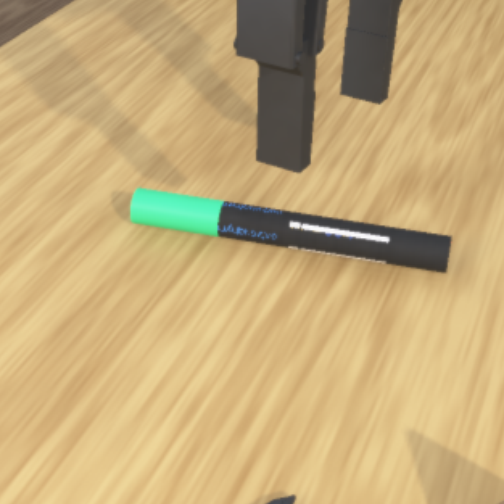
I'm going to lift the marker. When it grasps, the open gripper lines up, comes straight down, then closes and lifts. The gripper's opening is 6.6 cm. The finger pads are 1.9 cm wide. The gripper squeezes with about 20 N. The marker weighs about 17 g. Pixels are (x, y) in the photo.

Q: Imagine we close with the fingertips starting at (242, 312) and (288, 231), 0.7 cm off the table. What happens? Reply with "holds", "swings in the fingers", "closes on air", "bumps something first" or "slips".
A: bumps something first
